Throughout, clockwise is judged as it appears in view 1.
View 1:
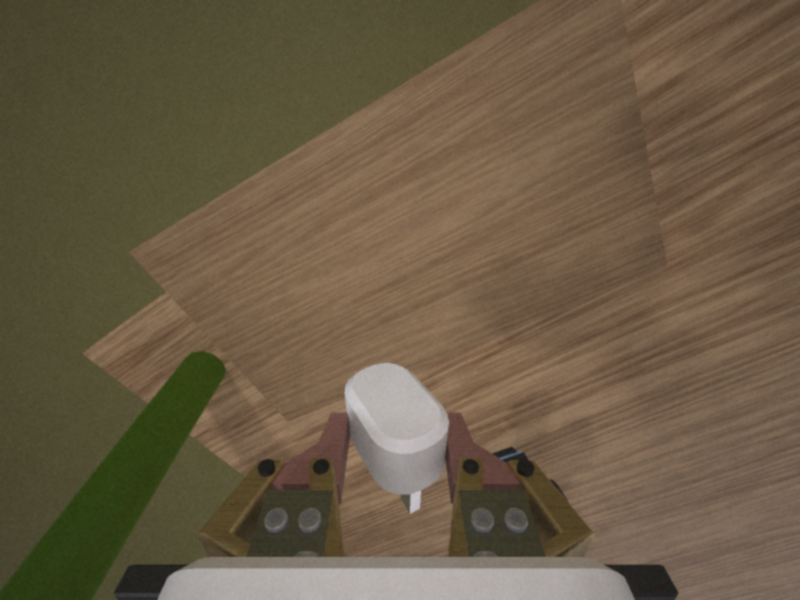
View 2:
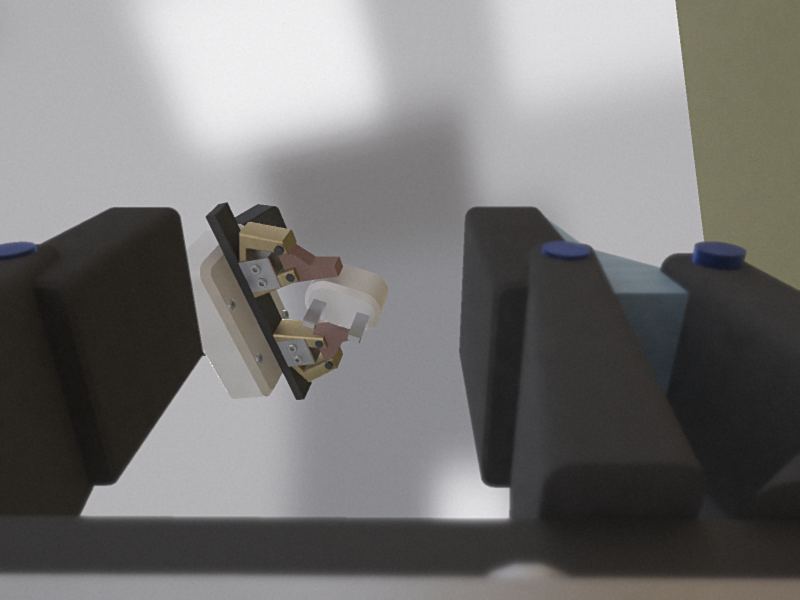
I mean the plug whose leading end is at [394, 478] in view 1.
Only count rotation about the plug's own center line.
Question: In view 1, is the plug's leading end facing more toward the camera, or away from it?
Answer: away

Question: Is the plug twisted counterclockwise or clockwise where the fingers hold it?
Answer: counterclockwise
